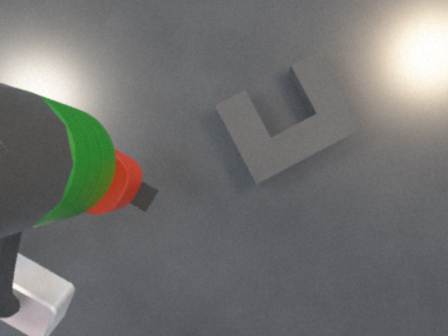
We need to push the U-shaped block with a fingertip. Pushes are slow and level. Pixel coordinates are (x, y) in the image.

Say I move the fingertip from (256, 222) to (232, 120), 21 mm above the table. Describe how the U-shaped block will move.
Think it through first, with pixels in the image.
In the image, it goes mostly up.
The center of mass is at (290, 123).
The push's line passes left of the center of mass.
Pushing up, left of the center of mass, turns it clockwise.
Answer: It slides, and turns clockwise by about 10° (seen from above).
